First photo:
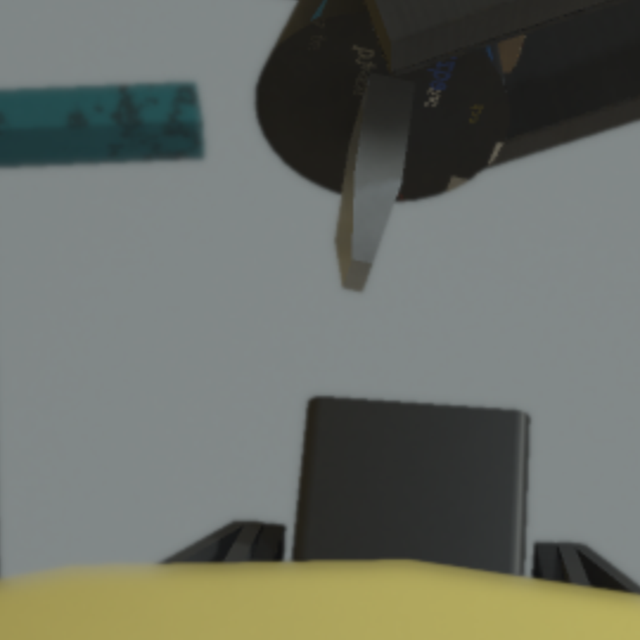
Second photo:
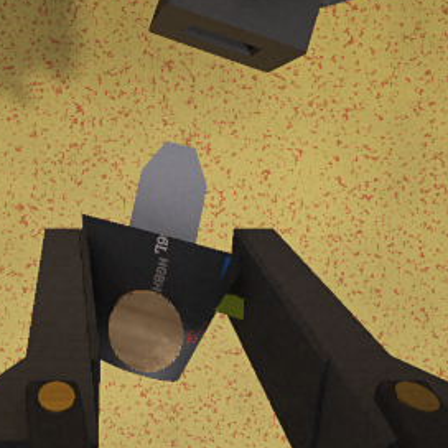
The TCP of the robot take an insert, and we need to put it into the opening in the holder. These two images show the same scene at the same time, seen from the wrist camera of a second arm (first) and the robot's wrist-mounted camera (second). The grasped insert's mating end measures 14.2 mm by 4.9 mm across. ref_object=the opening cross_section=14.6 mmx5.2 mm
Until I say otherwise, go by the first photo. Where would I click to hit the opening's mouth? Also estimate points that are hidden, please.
(414, 480)

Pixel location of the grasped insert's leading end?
(357, 276)

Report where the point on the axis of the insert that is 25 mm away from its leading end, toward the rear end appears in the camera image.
(386, 77)

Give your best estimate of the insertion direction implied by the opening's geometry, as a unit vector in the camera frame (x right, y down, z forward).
[-0.04, 0.88, -0.47]

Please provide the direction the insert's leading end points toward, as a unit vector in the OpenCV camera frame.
[-0.10, 0.92, -0.39]

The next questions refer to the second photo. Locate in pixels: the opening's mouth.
(220, 40)

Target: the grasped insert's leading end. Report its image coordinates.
(180, 145)

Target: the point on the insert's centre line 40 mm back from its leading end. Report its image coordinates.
(141, 330)

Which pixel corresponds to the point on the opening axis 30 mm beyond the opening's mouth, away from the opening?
(178, 171)

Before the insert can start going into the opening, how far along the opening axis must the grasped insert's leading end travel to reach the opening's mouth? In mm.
24 mm

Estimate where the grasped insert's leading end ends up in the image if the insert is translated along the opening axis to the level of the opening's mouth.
(211, 49)

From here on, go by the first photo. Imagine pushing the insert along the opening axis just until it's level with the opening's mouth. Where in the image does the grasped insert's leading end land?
(339, 475)

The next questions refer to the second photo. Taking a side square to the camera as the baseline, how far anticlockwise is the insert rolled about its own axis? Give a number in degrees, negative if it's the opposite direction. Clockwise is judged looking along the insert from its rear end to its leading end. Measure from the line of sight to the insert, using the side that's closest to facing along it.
-3

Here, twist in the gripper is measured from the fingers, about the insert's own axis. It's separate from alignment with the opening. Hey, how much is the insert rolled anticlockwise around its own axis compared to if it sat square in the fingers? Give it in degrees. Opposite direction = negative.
8

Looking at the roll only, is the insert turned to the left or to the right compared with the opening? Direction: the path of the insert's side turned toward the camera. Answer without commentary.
Left

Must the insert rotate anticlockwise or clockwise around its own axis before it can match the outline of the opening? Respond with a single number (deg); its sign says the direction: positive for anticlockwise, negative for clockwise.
-9

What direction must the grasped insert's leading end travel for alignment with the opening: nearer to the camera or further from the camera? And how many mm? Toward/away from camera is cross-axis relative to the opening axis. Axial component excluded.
Nearer, 7 mm

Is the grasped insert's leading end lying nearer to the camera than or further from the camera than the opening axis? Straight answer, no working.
Further

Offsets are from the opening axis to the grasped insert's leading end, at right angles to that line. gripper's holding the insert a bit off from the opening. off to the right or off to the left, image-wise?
to the left

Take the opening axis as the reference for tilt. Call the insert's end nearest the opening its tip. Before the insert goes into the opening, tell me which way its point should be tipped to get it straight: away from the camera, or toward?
Toward

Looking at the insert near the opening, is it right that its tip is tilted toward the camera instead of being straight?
No

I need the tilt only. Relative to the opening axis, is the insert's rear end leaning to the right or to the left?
Right

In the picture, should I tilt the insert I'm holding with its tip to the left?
No
